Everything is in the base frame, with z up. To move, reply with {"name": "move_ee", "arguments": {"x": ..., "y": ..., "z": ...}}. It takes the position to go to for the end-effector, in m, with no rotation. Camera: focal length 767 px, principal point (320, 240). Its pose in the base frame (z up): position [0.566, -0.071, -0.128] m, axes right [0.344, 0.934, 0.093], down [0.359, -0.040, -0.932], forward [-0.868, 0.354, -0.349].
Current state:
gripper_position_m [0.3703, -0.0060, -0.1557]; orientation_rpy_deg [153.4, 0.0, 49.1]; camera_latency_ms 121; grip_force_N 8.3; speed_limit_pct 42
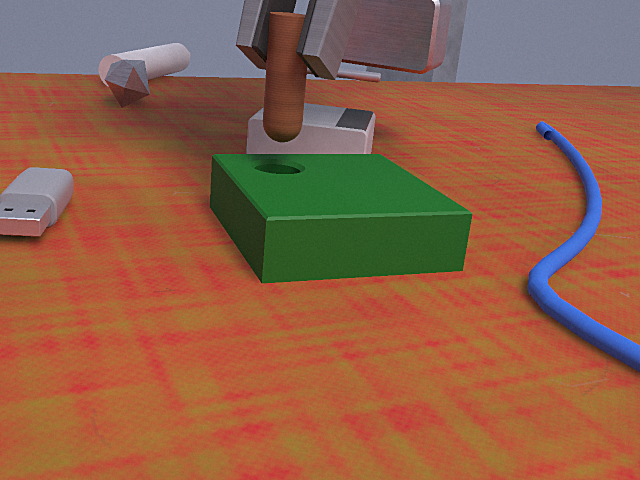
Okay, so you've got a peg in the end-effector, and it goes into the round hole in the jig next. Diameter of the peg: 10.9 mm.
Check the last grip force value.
8.3 N

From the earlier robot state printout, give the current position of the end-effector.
[0.3703, -0.0060, -0.1557]

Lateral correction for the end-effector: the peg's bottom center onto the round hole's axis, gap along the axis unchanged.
{"name": "move_ee", "arguments": {"x": 0.3710, "y": -0.0066, "z": -0.1557}}
